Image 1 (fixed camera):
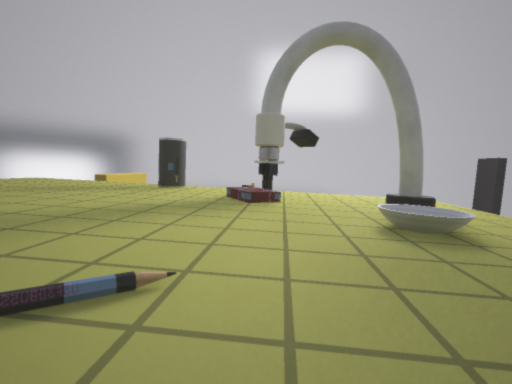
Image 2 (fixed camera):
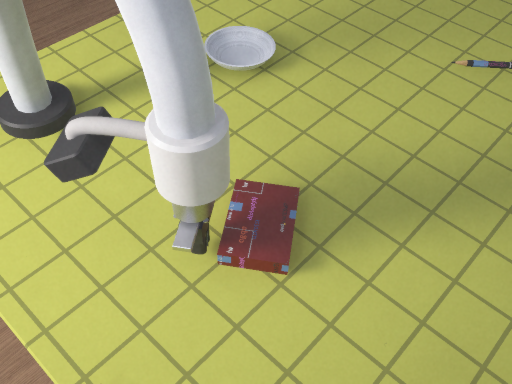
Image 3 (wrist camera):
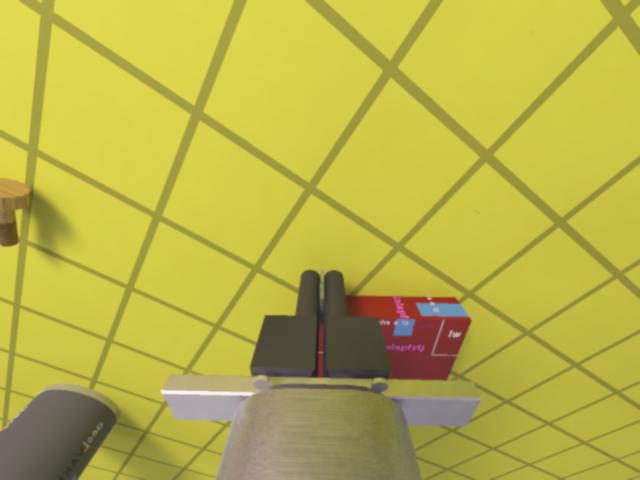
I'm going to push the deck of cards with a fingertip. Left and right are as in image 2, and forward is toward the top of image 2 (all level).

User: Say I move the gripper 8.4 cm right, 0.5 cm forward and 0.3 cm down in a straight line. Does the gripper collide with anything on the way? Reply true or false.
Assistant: true
